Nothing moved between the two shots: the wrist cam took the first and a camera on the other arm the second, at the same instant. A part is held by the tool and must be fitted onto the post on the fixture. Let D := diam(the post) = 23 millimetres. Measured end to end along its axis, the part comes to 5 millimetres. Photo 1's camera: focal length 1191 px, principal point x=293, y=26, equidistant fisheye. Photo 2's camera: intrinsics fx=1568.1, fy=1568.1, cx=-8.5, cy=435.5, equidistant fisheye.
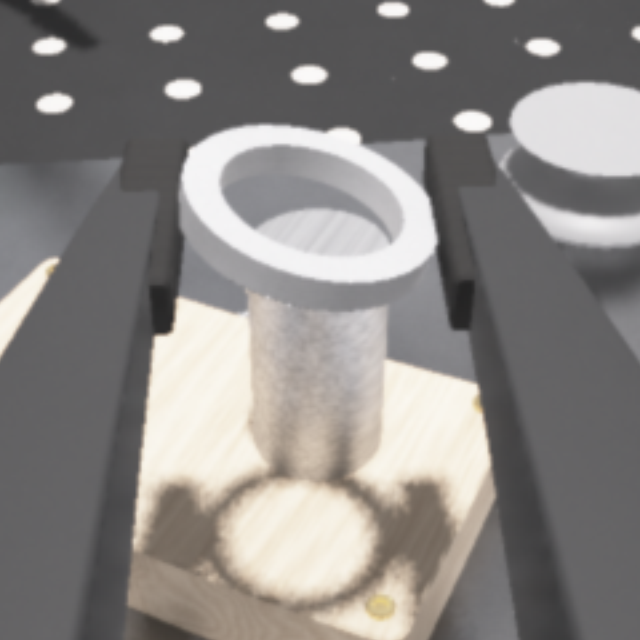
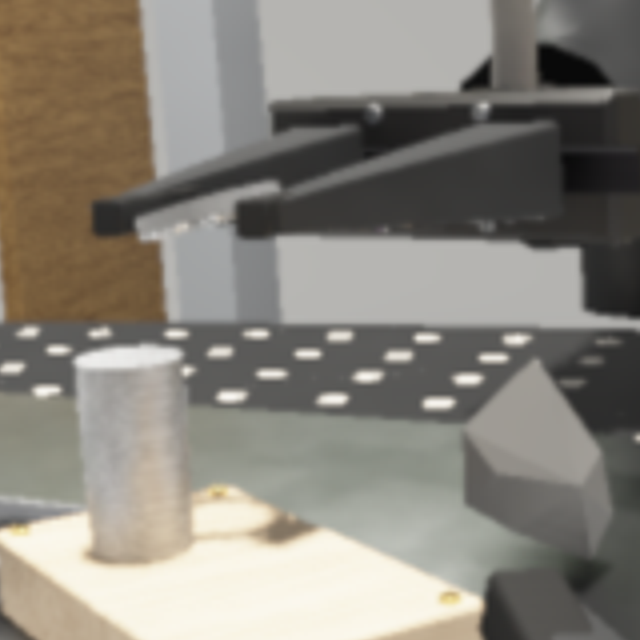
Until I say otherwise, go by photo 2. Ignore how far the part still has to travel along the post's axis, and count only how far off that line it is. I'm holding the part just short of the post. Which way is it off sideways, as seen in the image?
Right.
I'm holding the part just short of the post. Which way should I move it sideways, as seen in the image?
Left.
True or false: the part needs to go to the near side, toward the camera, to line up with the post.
True
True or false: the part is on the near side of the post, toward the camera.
False
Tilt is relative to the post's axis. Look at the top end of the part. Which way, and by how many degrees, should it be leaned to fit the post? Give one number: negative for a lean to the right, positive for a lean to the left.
-11.0°
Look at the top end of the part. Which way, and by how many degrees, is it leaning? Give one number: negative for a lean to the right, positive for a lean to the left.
+11.0°
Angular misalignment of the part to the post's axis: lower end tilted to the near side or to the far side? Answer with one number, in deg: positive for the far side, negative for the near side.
-8.9
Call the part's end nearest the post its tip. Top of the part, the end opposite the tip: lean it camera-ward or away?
Camera-ward
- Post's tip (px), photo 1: x=318, y=250
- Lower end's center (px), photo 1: x=303, y=228
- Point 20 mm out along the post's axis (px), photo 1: x=318, y=142
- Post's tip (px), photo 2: x=128, y=357
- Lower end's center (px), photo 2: x=211, y=222
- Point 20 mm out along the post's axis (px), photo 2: x=120, y=263
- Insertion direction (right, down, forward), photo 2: [0.10, 0.97, 0.23]
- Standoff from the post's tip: 25.1 mm
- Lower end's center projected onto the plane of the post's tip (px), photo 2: x=220, y=333
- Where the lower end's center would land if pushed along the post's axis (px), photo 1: x=304, y=374
